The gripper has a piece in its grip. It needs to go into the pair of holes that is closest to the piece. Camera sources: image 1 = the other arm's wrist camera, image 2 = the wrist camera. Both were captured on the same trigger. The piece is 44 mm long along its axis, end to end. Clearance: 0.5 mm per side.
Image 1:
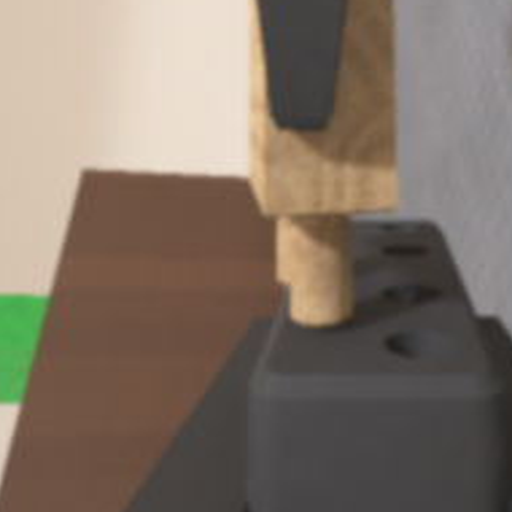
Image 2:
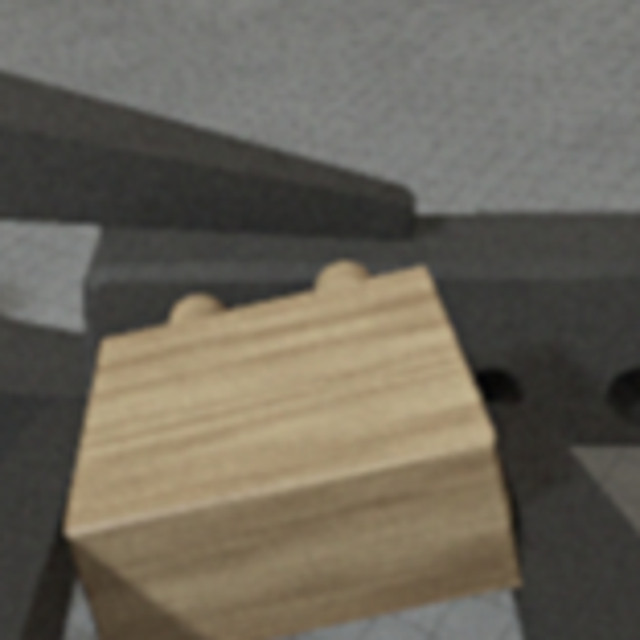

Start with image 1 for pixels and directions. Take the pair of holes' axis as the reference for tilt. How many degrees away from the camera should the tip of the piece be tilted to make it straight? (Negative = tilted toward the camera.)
2°
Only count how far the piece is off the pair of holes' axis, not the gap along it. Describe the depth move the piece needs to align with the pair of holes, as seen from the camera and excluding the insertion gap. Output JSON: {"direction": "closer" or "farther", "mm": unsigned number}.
{"direction": "closer", "mm": 5.1}
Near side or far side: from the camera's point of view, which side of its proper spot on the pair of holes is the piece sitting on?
Far side
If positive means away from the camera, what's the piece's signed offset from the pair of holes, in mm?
+5.1 mm
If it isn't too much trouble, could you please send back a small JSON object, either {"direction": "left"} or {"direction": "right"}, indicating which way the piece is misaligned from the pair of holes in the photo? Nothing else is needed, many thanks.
{"direction": "left"}
